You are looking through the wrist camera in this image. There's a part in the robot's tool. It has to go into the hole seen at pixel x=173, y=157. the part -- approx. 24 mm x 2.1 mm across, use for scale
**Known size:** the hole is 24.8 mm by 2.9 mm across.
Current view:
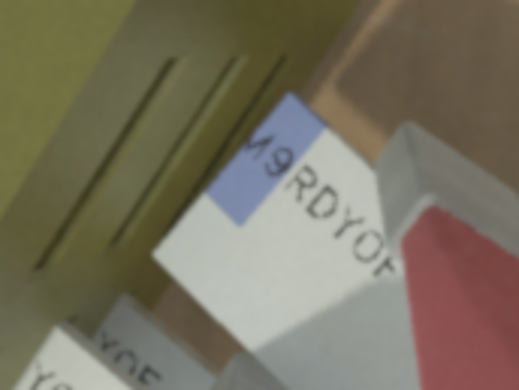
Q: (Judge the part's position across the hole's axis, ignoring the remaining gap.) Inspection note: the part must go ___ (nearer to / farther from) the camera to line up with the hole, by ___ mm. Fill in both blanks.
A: Nearer to, 6.4 mm

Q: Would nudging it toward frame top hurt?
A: Yes

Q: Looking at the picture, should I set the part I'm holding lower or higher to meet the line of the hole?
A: lower

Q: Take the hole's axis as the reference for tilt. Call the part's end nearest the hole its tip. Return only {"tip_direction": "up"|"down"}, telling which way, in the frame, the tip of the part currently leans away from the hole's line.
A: {"tip_direction": "up"}

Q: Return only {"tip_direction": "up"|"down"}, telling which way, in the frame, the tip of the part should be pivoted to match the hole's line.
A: {"tip_direction": "down"}

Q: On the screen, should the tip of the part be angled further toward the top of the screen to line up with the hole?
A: No
